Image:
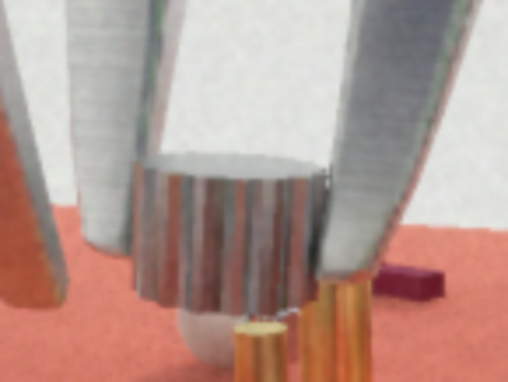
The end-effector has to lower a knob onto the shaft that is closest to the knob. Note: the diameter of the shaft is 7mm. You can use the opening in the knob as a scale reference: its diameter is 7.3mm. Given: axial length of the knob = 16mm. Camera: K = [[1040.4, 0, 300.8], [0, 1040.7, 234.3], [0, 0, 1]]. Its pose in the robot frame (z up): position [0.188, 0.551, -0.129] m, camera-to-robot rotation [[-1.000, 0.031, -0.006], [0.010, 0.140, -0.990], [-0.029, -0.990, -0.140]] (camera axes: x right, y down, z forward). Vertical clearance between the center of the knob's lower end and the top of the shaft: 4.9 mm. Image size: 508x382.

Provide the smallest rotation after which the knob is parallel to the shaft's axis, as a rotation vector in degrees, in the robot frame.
[4, 5, 0]
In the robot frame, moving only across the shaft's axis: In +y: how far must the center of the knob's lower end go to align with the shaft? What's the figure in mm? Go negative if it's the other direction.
1.2
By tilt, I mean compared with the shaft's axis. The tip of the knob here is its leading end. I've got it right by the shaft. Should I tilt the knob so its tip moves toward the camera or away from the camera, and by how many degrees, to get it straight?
Tip toward the camera, 4°
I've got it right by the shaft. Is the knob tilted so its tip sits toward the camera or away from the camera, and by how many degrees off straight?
Tip away from the camera, 4°
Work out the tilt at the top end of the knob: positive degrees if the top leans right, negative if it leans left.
+5°
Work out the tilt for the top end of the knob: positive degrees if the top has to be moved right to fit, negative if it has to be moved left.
-5°
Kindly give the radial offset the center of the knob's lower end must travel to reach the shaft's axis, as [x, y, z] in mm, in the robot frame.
[-4.2, 1.2, 0.0]
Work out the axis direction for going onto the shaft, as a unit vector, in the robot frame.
[0.00, 0.00, -1.00]
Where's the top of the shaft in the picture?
(260, 327)
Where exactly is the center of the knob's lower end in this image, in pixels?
(226, 289)
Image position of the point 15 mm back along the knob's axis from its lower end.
(231, 175)
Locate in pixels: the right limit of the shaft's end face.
(287, 326)
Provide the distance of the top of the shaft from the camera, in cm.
13.5 cm
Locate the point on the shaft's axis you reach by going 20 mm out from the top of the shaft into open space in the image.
(254, 172)
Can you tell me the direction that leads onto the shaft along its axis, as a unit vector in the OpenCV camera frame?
[0.03, 0.99, 0.14]
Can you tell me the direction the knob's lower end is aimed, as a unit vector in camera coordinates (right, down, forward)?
[-0.05, 0.98, 0.20]
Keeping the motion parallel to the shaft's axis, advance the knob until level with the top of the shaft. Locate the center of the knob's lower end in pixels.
(228, 326)
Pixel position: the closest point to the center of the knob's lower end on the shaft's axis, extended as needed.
(258, 290)
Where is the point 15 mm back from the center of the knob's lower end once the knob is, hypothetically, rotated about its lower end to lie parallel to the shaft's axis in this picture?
(221, 174)
